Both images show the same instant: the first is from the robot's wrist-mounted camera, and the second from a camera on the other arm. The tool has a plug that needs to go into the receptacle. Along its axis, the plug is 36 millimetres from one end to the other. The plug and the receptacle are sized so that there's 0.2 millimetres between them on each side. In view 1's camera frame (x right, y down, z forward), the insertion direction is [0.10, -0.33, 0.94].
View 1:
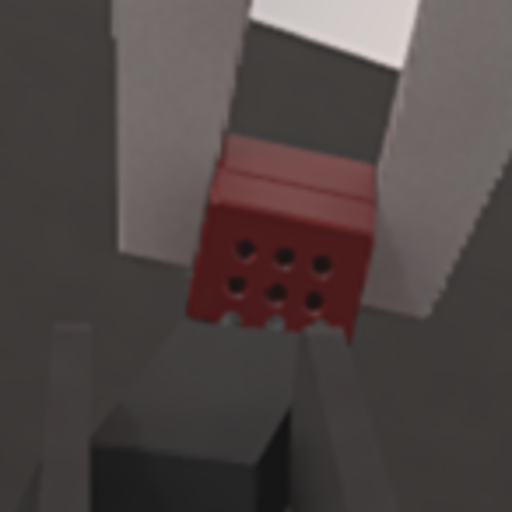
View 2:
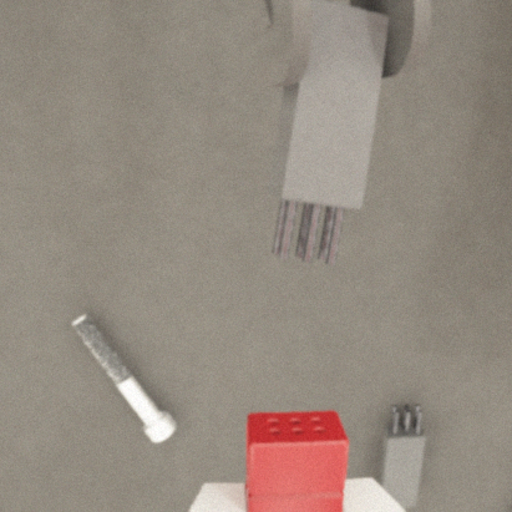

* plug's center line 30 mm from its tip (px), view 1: x=189, y=477
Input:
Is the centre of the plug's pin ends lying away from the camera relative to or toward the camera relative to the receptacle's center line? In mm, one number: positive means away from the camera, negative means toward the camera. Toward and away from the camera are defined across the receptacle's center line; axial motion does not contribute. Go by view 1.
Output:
-3.2
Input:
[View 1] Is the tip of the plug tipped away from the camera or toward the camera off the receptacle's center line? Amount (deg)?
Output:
0 degrees
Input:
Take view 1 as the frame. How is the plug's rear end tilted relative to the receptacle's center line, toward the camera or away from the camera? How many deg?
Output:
0 degrees
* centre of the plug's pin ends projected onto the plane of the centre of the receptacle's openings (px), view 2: x=297, y=435
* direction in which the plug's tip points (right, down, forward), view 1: [0.25, -0.30, 0.92]
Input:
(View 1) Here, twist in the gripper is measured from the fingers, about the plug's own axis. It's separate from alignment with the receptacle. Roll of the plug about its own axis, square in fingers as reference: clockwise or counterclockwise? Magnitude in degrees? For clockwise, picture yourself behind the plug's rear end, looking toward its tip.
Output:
0 degrees
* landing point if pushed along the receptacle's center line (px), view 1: x=287, y=242
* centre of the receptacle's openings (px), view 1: x=279, y=276
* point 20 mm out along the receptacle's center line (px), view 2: x=299, y=307
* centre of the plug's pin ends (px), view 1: x=275, y=345
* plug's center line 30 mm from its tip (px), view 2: x=336, y=50
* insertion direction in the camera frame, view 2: [0.00, 1.00, 0.05]
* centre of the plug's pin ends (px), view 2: x=303, y=259
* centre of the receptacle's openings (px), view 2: x=295, y=426
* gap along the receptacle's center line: 28.0 mm
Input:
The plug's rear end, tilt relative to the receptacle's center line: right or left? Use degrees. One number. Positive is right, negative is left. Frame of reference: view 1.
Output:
-9
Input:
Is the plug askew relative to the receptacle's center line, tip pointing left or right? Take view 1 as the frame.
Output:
right
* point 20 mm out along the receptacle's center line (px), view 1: x=270, y=349
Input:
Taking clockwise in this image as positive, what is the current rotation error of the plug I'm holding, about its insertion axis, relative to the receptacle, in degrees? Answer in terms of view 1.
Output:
-10°
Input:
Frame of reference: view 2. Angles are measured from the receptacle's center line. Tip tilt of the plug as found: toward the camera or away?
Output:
As found, the tip is tilted 2° toward the camera.
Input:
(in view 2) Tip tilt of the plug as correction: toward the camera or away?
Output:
As correction, the tip should be tilted 2° away from the camera.
